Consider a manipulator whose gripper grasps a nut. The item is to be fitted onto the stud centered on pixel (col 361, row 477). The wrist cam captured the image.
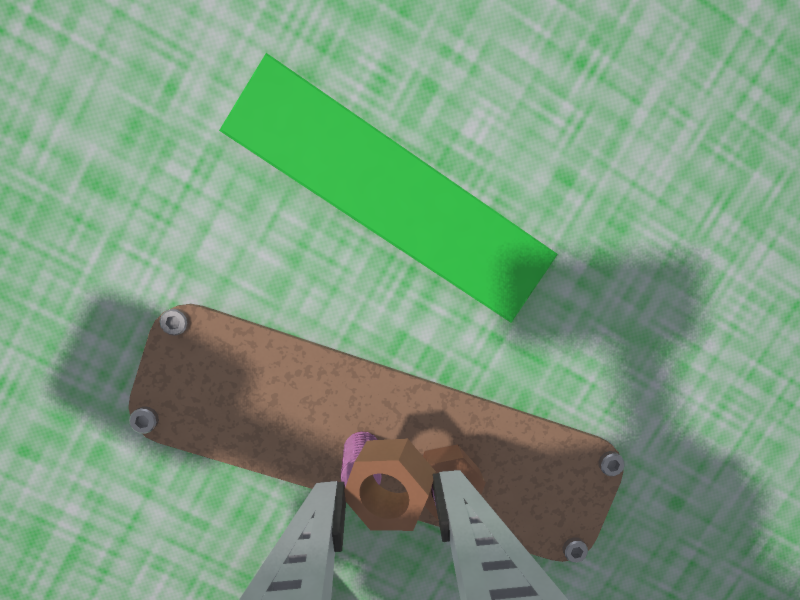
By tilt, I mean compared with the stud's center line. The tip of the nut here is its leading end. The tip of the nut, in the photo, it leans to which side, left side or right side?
right

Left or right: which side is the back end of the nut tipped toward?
Left

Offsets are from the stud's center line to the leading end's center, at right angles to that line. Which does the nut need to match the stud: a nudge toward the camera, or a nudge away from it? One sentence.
It needs a nudge away from the camera.

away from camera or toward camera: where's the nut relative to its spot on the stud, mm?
toward camera, 6.1 mm

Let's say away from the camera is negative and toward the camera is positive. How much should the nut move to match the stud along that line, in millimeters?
-6.1 mm

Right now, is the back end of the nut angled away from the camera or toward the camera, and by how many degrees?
Away from the camera, 7 degrees

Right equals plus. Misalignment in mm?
7.6 mm

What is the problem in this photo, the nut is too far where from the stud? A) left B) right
B
